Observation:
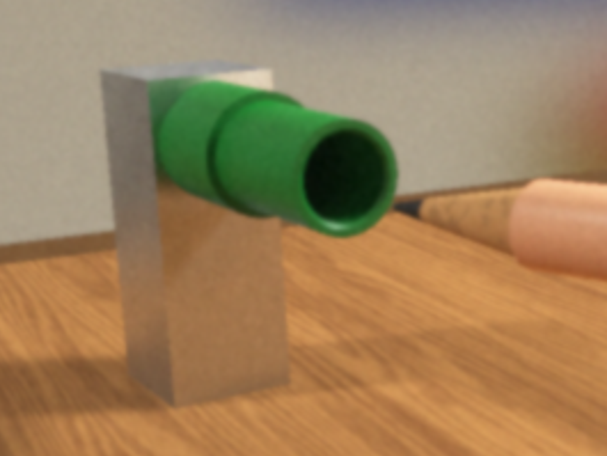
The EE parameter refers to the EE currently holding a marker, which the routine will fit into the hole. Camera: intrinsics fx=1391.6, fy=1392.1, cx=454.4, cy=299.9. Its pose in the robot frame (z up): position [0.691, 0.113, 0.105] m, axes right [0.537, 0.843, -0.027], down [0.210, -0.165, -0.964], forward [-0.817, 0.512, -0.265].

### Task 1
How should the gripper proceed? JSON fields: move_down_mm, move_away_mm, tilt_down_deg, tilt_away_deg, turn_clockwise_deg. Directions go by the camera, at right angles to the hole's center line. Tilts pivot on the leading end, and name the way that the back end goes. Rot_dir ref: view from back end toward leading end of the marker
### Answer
{"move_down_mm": -2.3, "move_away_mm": -3.4, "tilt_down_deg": 7, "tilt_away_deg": -11, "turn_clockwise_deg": 0}
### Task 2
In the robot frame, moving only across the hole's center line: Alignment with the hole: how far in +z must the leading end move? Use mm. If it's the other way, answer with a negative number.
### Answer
3
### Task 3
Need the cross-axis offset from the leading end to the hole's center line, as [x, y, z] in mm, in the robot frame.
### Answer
[0.0, -2.3, 3.3]
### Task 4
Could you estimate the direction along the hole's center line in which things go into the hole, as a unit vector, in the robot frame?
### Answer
[-1.00, 0.00, 0.00]
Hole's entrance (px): [346, 179]
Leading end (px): [395, 206]
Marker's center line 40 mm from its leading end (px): [567, 229]
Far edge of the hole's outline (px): [384, 190]
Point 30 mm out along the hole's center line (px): [431, 203]
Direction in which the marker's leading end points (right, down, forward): [-0.71, -0.13, 0.69]
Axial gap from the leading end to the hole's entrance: 14 mm
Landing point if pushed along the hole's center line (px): [357, 195]
